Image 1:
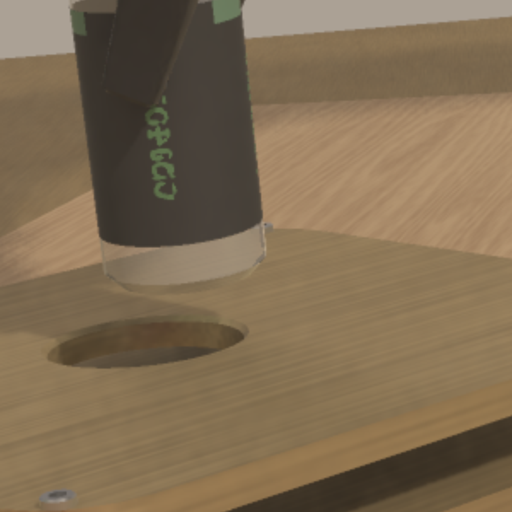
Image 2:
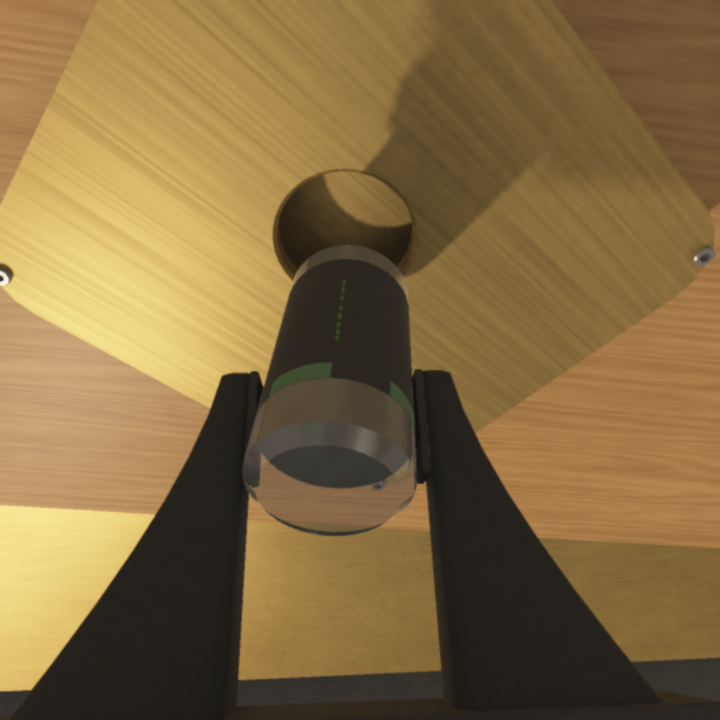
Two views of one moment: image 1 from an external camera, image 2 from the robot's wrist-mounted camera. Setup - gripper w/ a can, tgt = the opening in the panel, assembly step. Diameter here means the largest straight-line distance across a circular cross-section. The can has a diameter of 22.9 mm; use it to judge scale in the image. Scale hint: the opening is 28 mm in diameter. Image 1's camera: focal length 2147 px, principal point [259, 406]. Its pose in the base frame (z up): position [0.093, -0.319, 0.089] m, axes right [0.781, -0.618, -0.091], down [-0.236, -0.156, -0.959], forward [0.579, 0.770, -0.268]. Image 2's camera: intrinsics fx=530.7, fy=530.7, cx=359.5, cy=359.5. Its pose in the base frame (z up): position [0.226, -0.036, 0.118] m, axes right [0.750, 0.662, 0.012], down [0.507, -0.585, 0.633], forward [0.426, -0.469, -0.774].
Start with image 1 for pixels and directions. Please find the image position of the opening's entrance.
[145, 340]
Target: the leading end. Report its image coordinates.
[186, 275]
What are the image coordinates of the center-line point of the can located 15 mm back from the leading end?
[174, 170]
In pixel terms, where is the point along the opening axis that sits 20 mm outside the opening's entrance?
[129, 201]
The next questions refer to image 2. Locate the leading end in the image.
[350, 292]
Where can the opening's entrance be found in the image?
[345, 241]
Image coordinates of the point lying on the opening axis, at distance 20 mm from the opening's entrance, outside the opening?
[344, 293]
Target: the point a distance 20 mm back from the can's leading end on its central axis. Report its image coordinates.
[343, 355]
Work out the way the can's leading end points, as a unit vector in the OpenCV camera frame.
[0.04, -0.63, 0.77]
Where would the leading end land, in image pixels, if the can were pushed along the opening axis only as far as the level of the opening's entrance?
[350, 270]
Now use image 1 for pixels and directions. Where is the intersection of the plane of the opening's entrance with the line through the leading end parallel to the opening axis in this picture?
[192, 336]
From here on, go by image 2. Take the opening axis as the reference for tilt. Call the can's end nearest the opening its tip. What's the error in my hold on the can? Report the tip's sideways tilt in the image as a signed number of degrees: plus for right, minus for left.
3.2°
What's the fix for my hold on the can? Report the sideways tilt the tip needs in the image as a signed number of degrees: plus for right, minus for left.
-3.2°
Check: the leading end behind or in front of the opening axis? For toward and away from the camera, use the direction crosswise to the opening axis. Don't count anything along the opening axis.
behind
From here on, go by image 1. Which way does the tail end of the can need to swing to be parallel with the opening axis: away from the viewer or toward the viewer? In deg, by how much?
3.1° away
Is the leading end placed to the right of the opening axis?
yes
